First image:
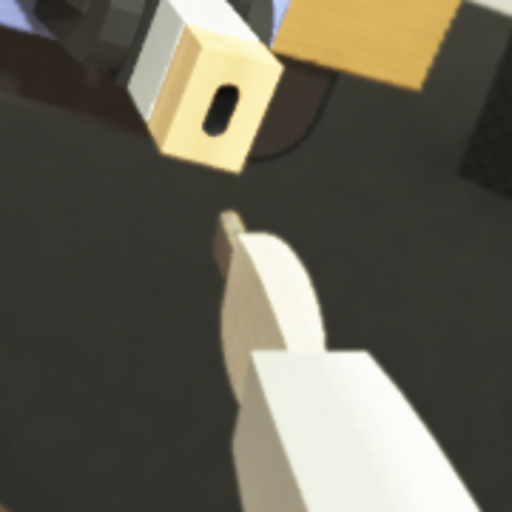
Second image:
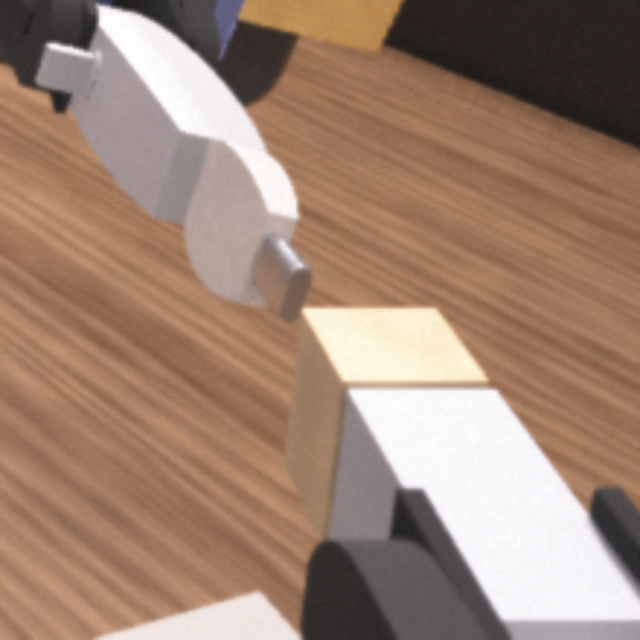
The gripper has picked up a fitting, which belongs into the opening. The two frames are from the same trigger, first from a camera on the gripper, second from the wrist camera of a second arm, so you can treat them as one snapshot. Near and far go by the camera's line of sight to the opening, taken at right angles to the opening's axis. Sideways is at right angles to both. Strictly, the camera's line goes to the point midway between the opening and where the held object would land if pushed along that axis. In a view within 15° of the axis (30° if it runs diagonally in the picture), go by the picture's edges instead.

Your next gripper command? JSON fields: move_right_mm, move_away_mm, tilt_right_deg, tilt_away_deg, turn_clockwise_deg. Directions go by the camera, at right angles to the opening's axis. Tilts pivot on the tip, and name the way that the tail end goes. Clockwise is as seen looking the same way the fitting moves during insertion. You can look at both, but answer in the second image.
{"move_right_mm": 0.5, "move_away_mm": -5.3, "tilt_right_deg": 4, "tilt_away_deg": -4, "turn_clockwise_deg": 14}
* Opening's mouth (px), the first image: (221, 110)
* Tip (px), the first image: (225, 234)
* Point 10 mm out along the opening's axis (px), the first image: (250, 153)
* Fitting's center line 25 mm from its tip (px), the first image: (315, 441)
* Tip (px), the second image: (295, 295)
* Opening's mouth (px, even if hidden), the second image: (358, 387)
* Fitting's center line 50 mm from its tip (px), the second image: (129, 79)
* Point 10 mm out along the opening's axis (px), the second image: (303, 294)
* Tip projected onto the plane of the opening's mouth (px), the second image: (388, 456)
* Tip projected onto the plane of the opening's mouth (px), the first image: (178, 150)
